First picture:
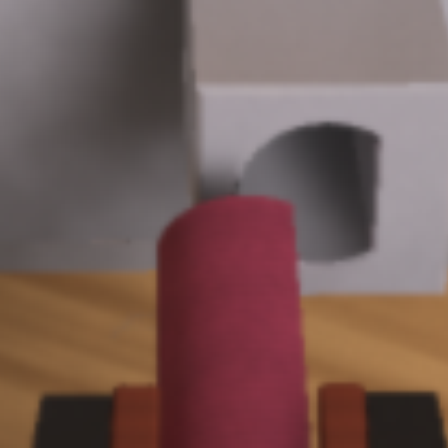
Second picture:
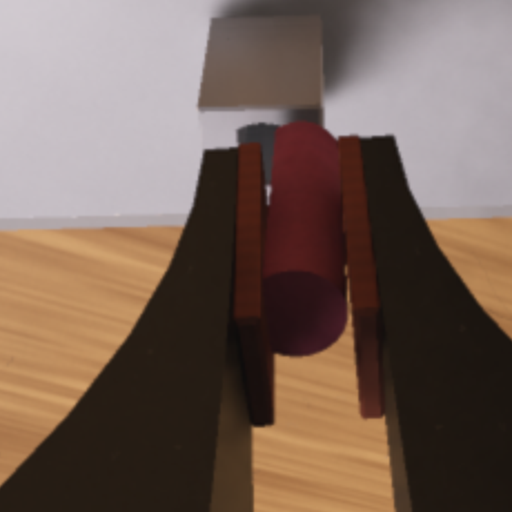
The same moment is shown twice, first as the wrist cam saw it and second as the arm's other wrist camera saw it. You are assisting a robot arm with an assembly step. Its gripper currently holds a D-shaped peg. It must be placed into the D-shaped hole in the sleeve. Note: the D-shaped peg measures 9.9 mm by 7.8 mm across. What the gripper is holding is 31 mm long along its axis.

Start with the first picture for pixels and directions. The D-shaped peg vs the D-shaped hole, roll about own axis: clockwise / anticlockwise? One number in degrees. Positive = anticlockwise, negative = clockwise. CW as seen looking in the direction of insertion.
2
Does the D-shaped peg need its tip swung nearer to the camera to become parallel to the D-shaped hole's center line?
No
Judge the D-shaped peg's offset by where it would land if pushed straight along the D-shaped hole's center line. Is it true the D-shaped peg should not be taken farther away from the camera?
Yes
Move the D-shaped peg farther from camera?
No
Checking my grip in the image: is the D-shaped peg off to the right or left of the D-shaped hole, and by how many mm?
Left, 5.0 mm
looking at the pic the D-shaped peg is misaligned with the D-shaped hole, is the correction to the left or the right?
to the right
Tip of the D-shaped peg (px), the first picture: (242, 250)
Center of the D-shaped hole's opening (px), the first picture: (324, 196)
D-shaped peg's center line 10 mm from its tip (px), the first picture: (251, 419)
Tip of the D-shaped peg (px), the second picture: (301, 157)
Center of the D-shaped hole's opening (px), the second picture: (263, 155)
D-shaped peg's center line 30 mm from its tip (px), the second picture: (295, 310)
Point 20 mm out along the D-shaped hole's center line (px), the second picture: (255, 276)
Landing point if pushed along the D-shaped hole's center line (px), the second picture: (301, 144)
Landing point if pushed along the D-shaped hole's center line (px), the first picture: (240, 219)
